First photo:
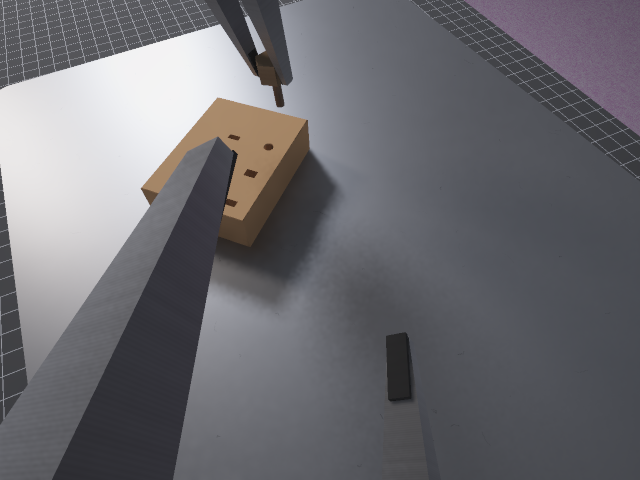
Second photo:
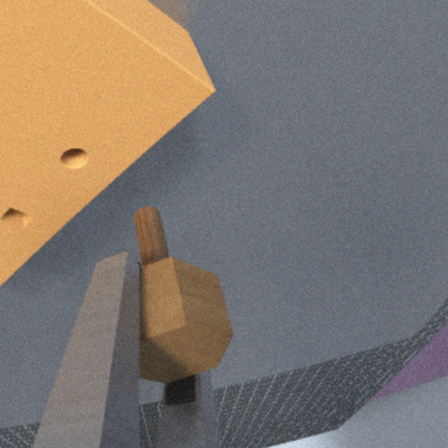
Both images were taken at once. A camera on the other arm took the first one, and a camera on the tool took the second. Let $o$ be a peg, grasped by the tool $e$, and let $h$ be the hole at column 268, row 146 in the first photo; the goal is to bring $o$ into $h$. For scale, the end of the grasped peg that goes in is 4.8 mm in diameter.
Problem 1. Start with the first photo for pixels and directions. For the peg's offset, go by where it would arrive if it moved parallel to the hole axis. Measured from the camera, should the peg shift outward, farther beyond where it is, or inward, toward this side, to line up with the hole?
Inward
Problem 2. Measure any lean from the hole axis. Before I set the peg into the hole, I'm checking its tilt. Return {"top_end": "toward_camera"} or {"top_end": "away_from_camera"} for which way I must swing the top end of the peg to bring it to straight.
{"top_end": "toward_camera"}
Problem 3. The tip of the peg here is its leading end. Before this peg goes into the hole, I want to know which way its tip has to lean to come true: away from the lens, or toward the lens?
Away from the lens
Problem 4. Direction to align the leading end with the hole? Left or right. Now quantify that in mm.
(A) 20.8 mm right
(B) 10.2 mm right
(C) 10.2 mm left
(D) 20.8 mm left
C
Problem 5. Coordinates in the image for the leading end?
(280, 105)
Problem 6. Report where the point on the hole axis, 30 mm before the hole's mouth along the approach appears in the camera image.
(261, 105)
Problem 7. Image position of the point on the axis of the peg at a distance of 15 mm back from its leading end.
(275, 80)
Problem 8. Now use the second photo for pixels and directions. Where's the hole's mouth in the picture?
(74, 158)
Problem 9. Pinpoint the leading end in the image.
(147, 216)
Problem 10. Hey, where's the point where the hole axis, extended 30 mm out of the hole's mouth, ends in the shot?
(89, 277)
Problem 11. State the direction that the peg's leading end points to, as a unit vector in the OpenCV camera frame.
[-0.13, -0.78, 0.62]
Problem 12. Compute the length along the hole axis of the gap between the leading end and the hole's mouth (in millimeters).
22.5
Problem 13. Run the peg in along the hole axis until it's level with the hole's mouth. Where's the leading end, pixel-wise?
(128, 132)
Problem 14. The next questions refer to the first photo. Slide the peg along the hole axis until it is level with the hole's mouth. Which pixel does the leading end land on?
(284, 135)
